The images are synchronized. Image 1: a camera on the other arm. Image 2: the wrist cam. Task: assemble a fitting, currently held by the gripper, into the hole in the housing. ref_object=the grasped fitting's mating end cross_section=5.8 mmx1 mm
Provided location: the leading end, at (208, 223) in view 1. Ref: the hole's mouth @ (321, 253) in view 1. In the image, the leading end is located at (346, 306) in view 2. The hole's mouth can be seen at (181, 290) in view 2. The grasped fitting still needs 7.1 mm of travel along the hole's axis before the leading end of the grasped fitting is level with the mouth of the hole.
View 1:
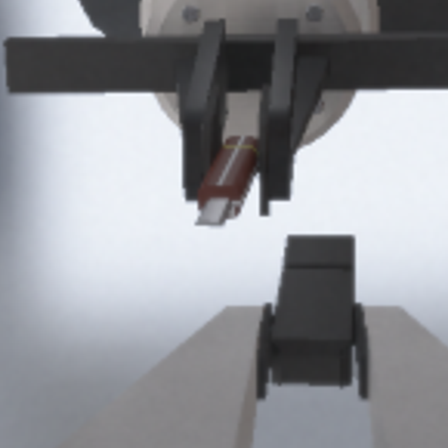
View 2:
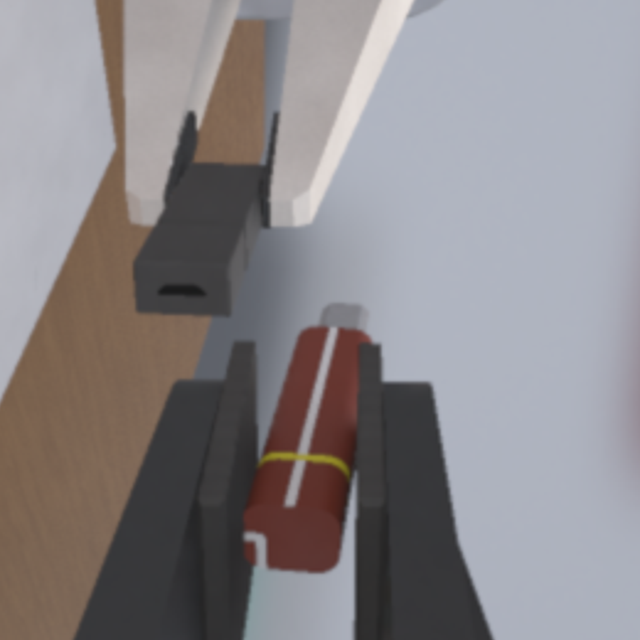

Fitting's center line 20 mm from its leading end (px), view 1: (227, 185)
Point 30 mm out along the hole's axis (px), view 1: (327, 188)
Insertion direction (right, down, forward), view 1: [-0.05, 0.21, -0.98]
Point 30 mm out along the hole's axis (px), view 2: (120, 425)
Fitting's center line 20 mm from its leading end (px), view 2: (323, 402)
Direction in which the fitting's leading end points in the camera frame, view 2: [0.09, -0.38, 0.92]
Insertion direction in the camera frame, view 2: [0.04, -0.36, 0.93]
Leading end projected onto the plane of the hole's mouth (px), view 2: (349, 280)
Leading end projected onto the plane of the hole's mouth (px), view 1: (203, 240)
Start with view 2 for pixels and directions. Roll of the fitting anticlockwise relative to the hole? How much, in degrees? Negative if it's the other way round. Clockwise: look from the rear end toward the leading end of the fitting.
0
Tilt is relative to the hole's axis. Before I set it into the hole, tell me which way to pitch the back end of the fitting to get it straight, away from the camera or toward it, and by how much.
Toward the camera by 2°
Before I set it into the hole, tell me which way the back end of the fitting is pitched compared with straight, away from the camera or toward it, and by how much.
Away from the camera by 2°
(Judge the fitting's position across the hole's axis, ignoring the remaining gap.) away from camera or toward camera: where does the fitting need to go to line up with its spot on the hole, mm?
away from camera, 8 mm
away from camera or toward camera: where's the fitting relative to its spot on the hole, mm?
toward camera, 8 mm
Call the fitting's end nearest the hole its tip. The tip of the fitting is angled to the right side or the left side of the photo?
It is angled to the right side.
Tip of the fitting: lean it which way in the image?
Left
